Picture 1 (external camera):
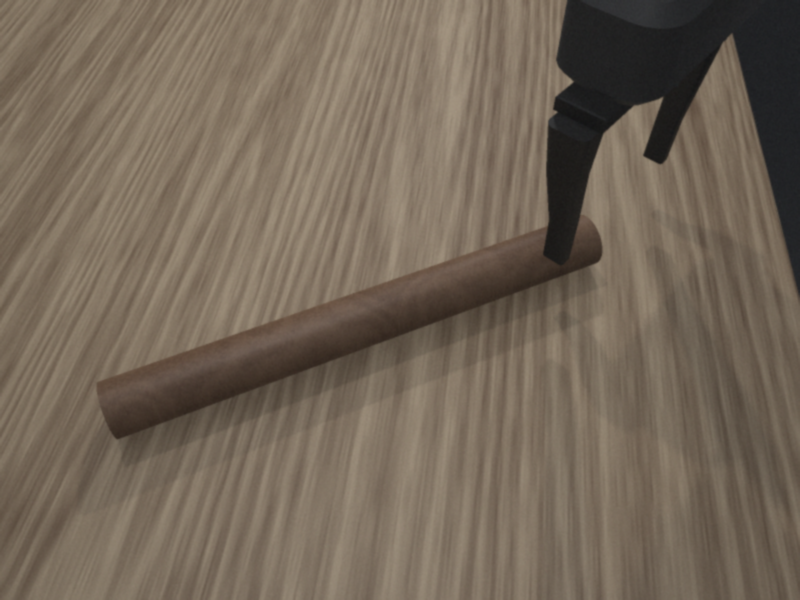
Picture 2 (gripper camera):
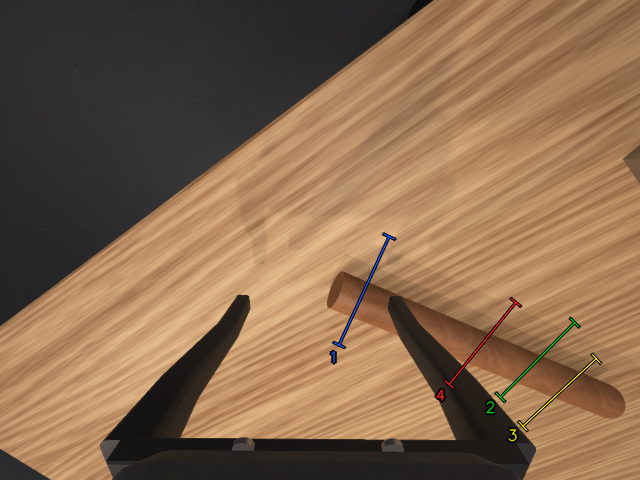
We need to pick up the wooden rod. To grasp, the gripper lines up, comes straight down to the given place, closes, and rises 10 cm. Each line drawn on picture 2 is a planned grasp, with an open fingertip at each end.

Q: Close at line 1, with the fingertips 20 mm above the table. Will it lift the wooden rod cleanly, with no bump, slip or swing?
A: No
